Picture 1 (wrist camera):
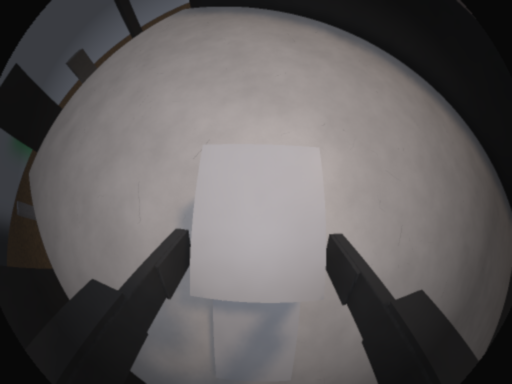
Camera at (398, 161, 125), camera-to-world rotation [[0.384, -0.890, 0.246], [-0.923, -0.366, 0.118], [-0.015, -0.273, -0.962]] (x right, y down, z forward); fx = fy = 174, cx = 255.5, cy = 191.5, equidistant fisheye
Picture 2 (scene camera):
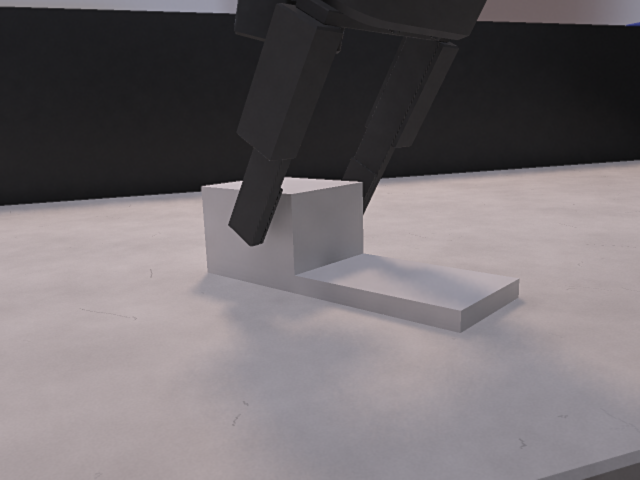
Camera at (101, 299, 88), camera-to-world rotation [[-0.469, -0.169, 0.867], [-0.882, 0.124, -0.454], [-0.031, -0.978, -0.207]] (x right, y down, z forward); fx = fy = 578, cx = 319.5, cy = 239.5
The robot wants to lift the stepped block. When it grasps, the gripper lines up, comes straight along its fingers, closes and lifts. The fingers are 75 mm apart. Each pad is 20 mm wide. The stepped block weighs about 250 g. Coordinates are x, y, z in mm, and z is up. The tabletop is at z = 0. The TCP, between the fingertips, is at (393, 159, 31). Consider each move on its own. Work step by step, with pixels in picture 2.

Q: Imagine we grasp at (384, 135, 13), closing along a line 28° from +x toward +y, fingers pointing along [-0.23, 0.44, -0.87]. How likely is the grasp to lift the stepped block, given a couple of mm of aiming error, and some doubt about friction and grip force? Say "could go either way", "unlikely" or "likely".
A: Open fingertips: (293, 244) and (404, 257)
Their height above the table: 13 mm
Way in: a finger hits the stepped block at (295, 178).
Answer: unlikely

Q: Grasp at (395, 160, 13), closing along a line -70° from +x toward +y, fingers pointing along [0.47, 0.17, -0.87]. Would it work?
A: Open fingertips: (249, 266) and (340, 241)
Their height above the table: 13 mm
Way in: clear.
The fingers overlap it by 46 mm from their tips.
Width at the pads: 58 mm
Once gripped, the pads press on it head-on.
Weight: about 250 g
Center of mass: (303, 238)
The pads can hold that.
Answer: Yes

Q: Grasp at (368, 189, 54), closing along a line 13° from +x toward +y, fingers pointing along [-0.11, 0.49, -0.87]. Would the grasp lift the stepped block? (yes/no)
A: Open fingertips: (226, 185) and (315, 196)
Their height above the table: 54 mm
Way in: a finger hits the stepped block at (234, 186).
Answer: no

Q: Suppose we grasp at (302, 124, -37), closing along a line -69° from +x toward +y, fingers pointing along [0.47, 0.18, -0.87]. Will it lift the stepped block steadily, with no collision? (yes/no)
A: Open fingertips: (411, 408) and (488, 353)
Their height above the table: -37 mm
Way in: a finger hits the table at (473, 352).
Answer: no

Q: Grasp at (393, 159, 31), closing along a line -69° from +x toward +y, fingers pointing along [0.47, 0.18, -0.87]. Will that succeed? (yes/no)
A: Open fingertips: (251, 232) and (342, 212)
Their height above the table: 31 mm
Way in: clear.
The fingers overlap it by 29 mm from their tips.
Width at the pads: 58 mm
Once gripped, the pads press on it head-on.
Weight: about 250 g
Center of mass: (303, 238)
The pads can hold that.
Answer: yes
